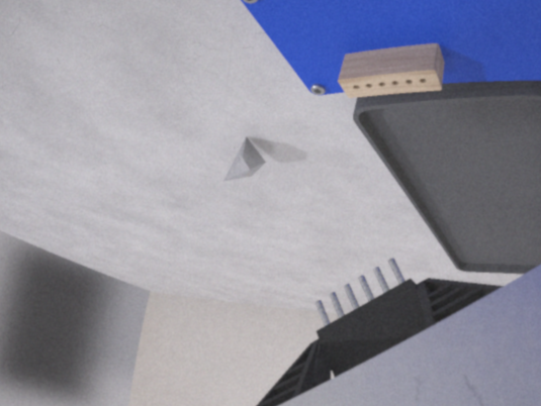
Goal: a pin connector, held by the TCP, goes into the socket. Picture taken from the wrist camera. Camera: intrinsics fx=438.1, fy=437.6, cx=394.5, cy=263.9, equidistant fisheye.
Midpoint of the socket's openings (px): x=388, y=84
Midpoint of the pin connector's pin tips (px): x=353, y=281
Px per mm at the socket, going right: 2.8
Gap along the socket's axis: 73.2 mm
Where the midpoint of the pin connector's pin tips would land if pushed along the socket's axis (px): x=388, y=84
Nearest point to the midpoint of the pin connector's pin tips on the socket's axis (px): x=353, y=281

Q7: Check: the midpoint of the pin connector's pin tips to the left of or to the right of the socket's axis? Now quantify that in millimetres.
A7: 0.0 mm

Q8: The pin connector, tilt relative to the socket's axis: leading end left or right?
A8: Left

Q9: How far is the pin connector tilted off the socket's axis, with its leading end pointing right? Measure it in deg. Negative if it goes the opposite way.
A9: -30.1

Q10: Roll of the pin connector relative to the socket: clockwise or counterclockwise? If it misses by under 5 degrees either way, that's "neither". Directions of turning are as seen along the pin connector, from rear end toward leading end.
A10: neither

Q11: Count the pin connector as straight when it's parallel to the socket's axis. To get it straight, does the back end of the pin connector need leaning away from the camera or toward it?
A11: Away from the camera
